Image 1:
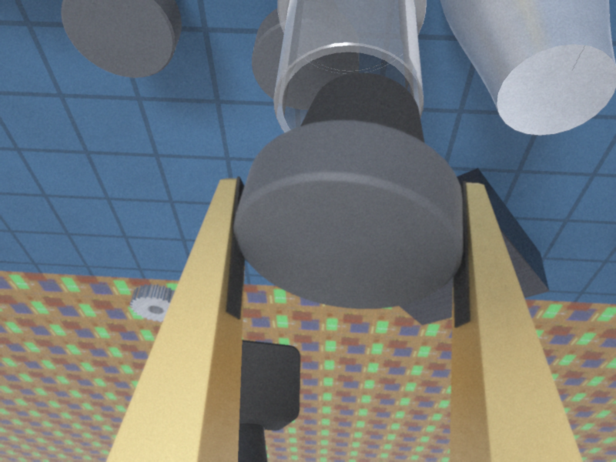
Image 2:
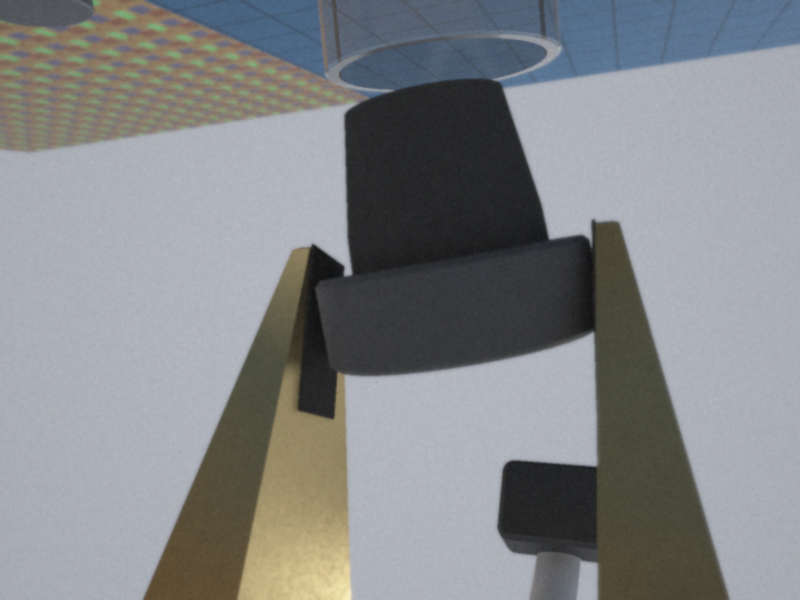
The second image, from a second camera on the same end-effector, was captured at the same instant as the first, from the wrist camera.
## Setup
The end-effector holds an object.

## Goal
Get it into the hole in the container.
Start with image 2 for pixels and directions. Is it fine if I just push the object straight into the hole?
Not yet. Swing the object's back end 5.2° to the left, pivoting on its leading end. Shift the object 4 mm to the right and 3 mm nearer to the camera. Then slide it straight in.
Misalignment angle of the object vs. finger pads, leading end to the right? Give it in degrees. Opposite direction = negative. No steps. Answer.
-5.5
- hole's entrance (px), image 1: (347, 109)
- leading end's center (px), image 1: (364, 117)
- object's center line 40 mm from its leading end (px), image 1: (345, 248)
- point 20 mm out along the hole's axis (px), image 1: (345, 165)
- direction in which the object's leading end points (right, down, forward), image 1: [0.16, -0.79, 0.59]
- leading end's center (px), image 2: (422, 103)
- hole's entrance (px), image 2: (441, 67)
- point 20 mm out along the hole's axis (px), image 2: (452, 190)
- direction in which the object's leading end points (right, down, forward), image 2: [-0.18, -0.98, -0.06]
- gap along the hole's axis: 5 mm
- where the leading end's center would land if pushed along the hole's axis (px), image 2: (420, 73)
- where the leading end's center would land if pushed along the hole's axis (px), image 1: (364, 104)
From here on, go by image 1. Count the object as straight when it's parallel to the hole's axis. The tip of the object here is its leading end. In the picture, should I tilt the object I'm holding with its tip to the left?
Yes
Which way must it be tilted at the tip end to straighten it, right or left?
left
